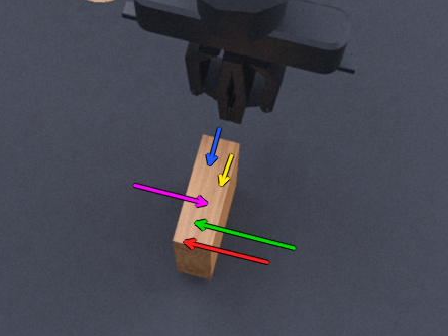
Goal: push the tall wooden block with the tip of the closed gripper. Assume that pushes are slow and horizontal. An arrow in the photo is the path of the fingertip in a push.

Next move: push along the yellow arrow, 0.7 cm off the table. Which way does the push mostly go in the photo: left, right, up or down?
down

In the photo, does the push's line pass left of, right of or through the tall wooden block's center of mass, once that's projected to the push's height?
Through it

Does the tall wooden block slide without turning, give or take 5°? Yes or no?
Yes
